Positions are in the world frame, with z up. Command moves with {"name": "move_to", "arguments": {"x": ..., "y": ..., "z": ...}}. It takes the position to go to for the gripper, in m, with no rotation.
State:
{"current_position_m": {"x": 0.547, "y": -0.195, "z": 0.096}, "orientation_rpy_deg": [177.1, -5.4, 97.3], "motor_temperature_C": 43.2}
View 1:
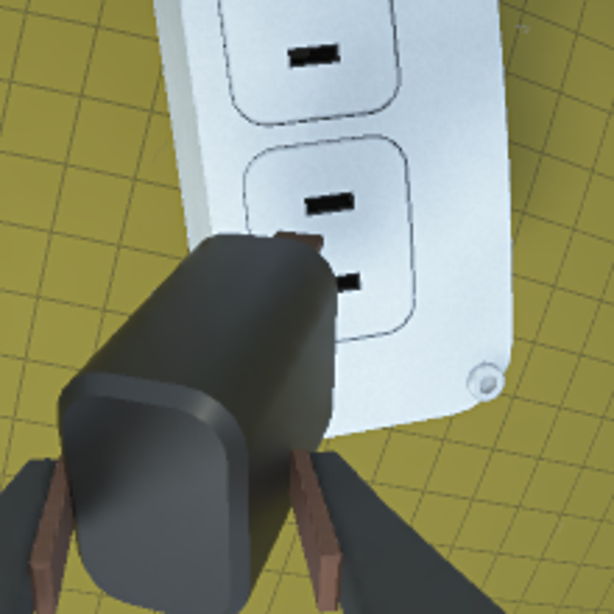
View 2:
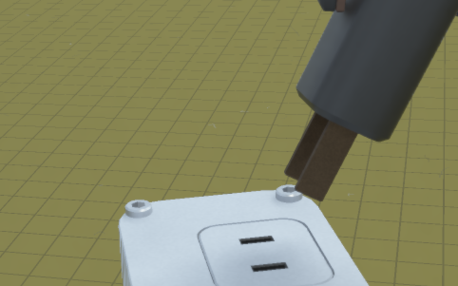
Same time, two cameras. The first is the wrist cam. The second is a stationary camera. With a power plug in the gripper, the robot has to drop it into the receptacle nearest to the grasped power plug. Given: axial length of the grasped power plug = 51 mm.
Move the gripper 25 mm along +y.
{"name": "move_to", "arguments": {"x": 0.547, "y": -0.170, "z": 0.096}}
